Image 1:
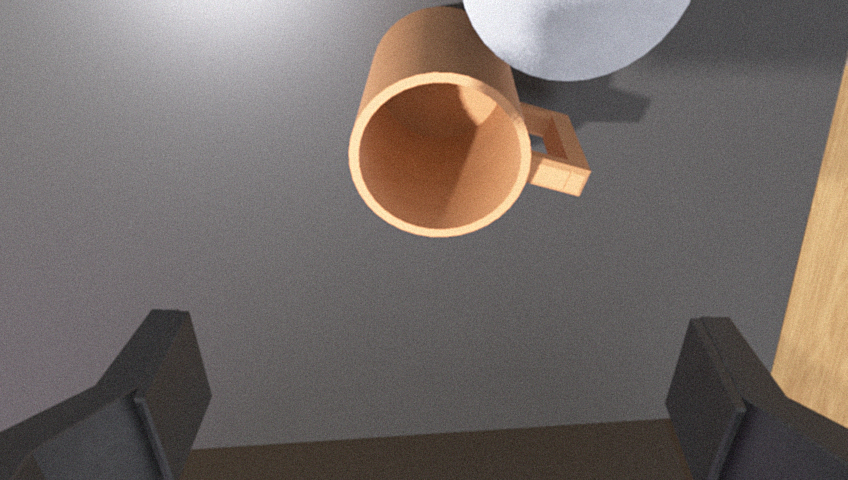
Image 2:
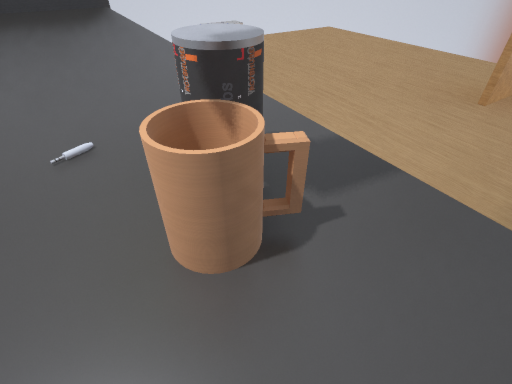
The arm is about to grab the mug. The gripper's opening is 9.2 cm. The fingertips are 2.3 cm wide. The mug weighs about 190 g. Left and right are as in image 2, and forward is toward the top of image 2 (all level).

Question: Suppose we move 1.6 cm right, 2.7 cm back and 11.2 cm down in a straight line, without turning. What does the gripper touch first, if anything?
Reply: Nothing
